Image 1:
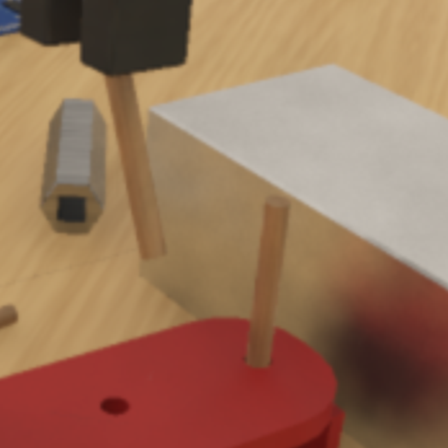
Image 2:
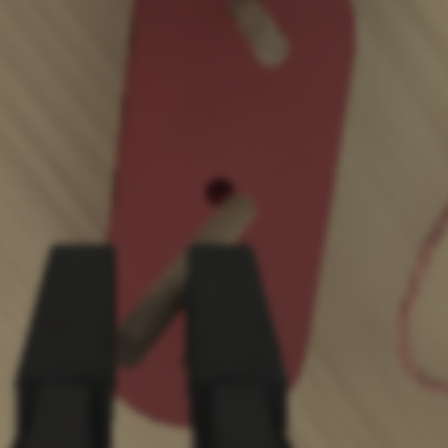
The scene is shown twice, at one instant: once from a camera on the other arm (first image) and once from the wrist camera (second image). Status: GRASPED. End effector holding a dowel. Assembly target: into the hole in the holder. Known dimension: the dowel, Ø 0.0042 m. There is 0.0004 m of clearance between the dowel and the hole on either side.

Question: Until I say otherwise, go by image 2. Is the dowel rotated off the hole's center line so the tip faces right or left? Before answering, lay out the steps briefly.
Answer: Tip at (240, 209)
30 mm back along its center line: (169, 295)
If it were straight, that would be at (269, 295)
The difference has a component of 95.2 px left
At about 8.96 px/mm, that's 95.2 / 8.96 = 10.6 mm
Its tail end leans asin(10.6 / 30) = 21° that way, so its tip points right
Final answer: right
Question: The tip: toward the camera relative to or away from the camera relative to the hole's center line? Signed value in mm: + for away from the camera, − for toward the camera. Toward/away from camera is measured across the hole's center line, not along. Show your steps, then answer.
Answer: Image 2: tip at (240, 209), hole at (219, 192)
Image 1: tip at (153, 255), hole at (115, 406)
Let g be the gap along the axis, d the offset away from image 2's camera, and s the offset to the right in image 2
s ≈ 2.0 mm
In image 2 it looks 2.9 mm out along the axis: 0.32 g + 0.95 d - 0.01 s = 2.9
In image 1 it looks 23.0 mm out along the axis: 0.8 g - 0.5 d - 0.33 s = 23.0
Solving: g = 26.0 mm, d = -5.7 mm
Final answer: -5.7
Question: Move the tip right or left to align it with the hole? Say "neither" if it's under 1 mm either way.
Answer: left
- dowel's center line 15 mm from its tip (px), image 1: (134, 158)
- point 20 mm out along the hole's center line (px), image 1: (120, 300)
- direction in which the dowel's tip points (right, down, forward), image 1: [0.19, 0.93, 0.31]
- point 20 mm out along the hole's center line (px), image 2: (233, 237)
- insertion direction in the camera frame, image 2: [-0.04, -0.29, 0.96]
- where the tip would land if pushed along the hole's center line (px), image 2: (221, 154)
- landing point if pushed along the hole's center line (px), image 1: (144, 394)
